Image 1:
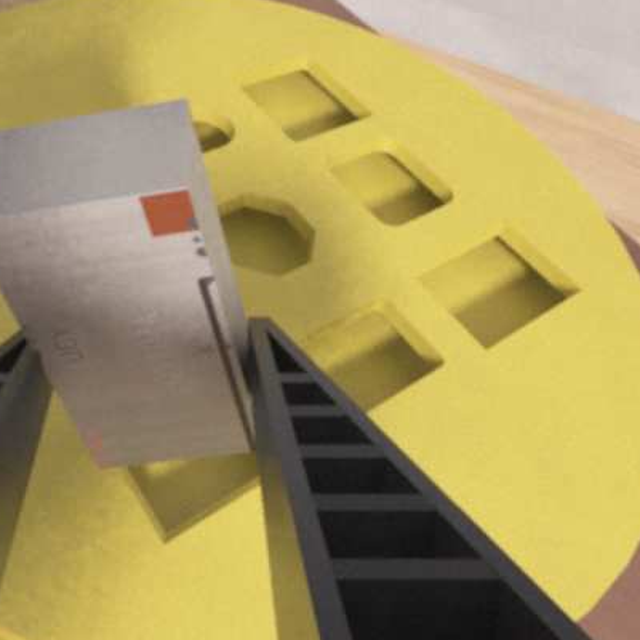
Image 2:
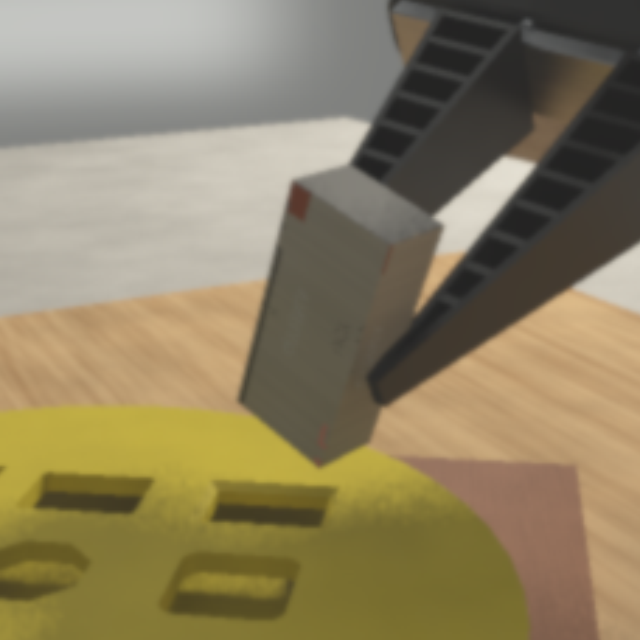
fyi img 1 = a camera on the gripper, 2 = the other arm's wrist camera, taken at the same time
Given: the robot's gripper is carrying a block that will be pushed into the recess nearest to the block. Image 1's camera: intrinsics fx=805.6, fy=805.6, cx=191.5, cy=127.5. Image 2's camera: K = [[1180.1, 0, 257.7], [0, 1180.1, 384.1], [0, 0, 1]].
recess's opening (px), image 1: (203, 448)
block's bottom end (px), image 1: (180, 411)
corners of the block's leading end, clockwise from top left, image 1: (107, 377), (256, 357), (264, 450), (99, 470)
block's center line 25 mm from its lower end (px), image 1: (145, 321)
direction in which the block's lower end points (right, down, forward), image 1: [0.21, 0.76, 0.61]
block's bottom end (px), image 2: (302, 422)
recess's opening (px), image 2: (266, 503)
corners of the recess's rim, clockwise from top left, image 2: (217, 483), (330, 489), (319, 524), (199, 516)
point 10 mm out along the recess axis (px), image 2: (265, 464)
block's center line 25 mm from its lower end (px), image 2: (328, 335)
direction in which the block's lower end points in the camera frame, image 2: [-0.20, 0.78, 0.59]
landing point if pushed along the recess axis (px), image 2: (304, 505)
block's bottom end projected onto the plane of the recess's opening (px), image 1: (163, 470)
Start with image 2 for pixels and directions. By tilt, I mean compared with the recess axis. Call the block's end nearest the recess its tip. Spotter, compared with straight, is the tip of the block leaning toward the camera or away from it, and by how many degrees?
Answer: Away from the camera, 17°
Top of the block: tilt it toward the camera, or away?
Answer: Away
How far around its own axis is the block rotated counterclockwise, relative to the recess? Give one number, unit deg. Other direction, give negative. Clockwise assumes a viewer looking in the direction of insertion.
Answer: -33
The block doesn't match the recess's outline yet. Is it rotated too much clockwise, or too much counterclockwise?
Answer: It's rotated too much clockwise.
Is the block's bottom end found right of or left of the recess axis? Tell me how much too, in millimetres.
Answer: 9.0 mm right
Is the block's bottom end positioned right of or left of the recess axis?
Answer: right
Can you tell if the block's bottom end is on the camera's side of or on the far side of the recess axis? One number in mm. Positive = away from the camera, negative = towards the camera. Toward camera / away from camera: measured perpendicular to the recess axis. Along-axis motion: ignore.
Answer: -1.7
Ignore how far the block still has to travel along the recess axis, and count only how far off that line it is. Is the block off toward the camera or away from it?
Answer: toward
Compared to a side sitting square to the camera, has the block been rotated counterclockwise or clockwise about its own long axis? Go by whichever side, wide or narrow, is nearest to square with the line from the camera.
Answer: clockwise
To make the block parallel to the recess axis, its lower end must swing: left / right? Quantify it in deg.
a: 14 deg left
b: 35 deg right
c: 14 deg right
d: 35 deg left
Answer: c
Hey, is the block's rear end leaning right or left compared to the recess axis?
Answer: right
